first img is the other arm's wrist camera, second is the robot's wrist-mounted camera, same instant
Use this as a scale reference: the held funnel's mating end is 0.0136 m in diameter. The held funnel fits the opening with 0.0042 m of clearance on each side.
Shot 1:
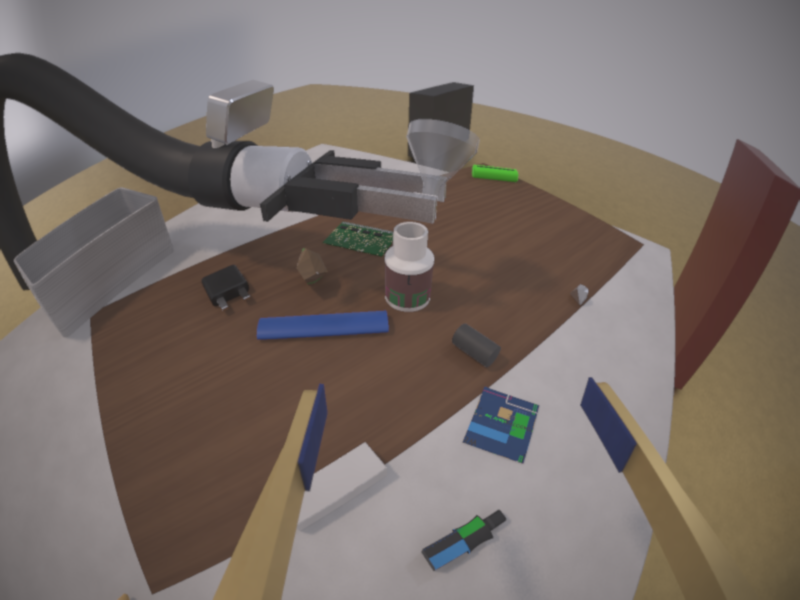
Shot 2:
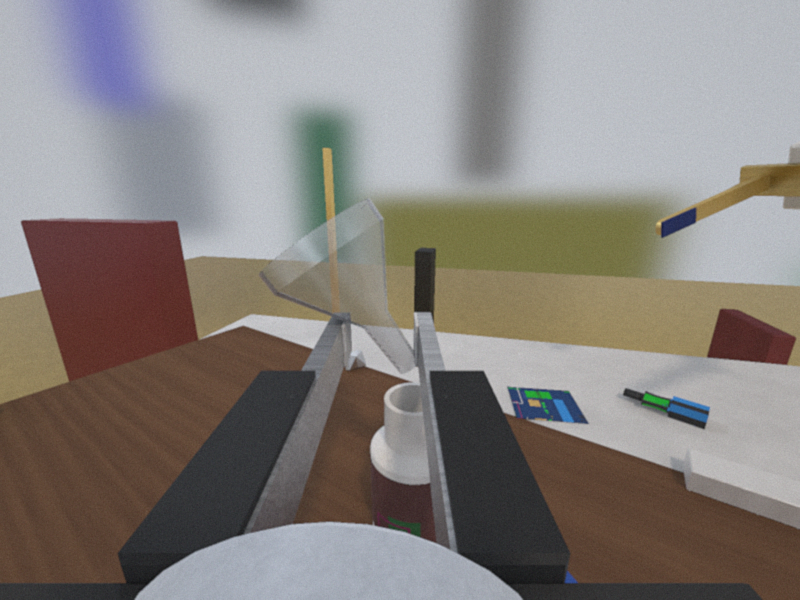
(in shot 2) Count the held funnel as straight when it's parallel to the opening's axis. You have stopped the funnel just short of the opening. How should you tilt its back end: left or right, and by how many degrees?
Right, 34°

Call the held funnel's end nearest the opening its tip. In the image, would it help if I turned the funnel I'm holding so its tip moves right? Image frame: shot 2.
No

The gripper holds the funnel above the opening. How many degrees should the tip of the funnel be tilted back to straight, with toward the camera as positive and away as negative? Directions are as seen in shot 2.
-2°

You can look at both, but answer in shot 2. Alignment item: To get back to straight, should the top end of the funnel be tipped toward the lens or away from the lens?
The top end should be tipped 2° toward the lens.

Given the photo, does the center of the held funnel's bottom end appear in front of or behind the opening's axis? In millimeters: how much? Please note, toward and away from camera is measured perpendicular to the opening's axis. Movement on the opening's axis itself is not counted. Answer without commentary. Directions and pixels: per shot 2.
10 mm behind
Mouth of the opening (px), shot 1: [410, 230]
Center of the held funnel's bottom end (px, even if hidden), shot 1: [424, 219]
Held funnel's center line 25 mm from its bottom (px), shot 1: [431, 188]
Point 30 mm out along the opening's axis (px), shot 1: [412, 196]
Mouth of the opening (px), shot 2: [414, 397]
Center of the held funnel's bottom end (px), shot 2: [409, 365]
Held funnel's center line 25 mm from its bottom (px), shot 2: [378, 323]
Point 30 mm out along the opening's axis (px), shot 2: [414, 335]
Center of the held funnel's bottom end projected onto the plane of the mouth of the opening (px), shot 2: [409, 386]
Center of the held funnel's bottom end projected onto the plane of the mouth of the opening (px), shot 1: [423, 231]

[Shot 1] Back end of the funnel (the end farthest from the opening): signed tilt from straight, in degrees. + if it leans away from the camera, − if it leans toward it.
33°
